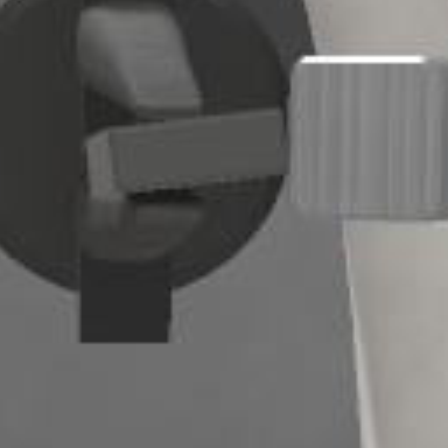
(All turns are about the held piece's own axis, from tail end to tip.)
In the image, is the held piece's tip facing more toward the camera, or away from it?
toward
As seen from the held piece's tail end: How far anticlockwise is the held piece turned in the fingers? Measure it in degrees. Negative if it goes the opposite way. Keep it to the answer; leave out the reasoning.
-7
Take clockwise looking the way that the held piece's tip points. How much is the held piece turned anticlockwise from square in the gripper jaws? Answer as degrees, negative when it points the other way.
-7
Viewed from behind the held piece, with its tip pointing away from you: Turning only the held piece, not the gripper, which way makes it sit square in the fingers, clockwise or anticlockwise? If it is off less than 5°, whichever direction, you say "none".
anticlockwise
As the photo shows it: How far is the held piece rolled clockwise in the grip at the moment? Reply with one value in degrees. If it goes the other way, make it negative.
-7
